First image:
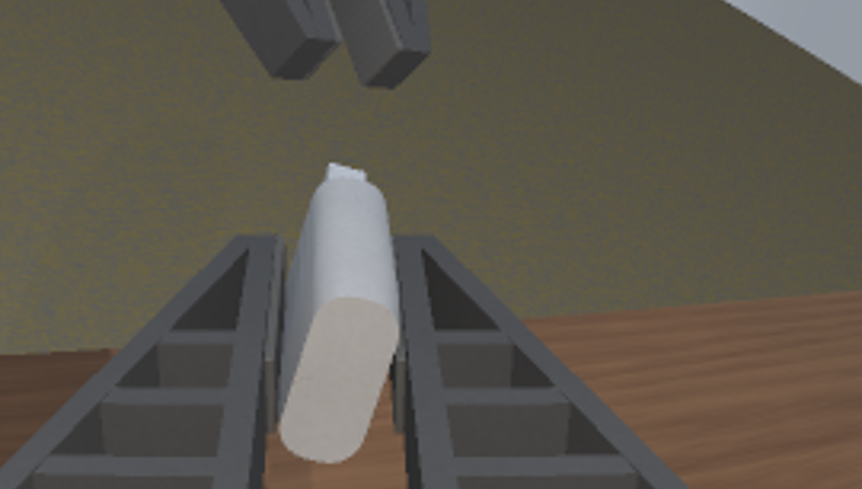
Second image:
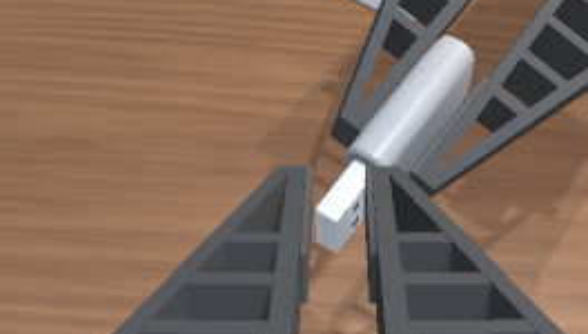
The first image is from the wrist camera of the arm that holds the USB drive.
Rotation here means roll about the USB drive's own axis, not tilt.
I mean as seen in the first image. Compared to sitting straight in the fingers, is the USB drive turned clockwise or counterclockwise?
Clockwise

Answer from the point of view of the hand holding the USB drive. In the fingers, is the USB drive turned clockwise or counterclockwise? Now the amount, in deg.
Clockwise, 16.6°
